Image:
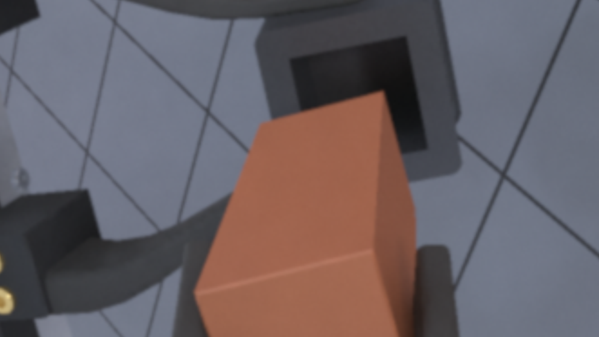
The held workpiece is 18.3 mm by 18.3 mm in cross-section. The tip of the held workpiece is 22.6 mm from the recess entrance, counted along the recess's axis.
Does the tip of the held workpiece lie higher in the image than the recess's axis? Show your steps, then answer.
Tip at (338, 166), recess at (359, 104)
Gap along the axis ≈ 22.6 mm
Pushed straight in, it lands at (343, 125)
Its miss has a component of 21.3 px down in the image
Scale that way ≈ 6.05 px/mm
Offset = 21.3 / 6.05 = 3.5 mm
=> no
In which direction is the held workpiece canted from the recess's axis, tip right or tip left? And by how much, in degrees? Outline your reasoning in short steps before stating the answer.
Tip at (338, 166)
50 mm back along its center line: (317, 295)
If it were straight, that would be at (323, 296)
The difference has a component of 5.4 px left
At about 9.05 px/mm, that's 5.4 / 9.05 = 0.6 mm
Its back end leans asin(0.6 / 50) = 1° that way, so its tip points right
=> right, 1°
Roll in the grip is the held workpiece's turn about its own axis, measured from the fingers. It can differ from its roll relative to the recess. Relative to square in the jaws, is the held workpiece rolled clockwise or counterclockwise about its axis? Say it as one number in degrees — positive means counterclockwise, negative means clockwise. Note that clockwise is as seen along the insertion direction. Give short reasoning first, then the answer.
Across its tip, its midline runs from (278, 181) to (399, 150)
Square in the fingers, that would run from (275, 164) to (401, 168)
So it's rolled about 17° counterclockwise
=> 17
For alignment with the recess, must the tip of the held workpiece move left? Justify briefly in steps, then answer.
Tip at (338, 166), recess at (359, 104)
Gap along the axis ≈ 22.6 mm
Pushed straight in, it lands at (343, 125)
Its miss has a component of 16.0 px left
Scale that way ≈ 6.23 px/mm
Offset = 16.0 / 6.23 = 2.6 mm
=> no
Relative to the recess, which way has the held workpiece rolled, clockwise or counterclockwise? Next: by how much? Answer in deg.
counterclockwise, 4°
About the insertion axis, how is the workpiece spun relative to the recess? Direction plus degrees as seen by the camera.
CCW 4°
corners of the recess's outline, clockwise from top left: (288, 58), (406, 35), (428, 149), (313, 171)
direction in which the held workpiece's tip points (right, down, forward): [0.05, -0.31, 0.95]
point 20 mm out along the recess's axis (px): (356, 138)
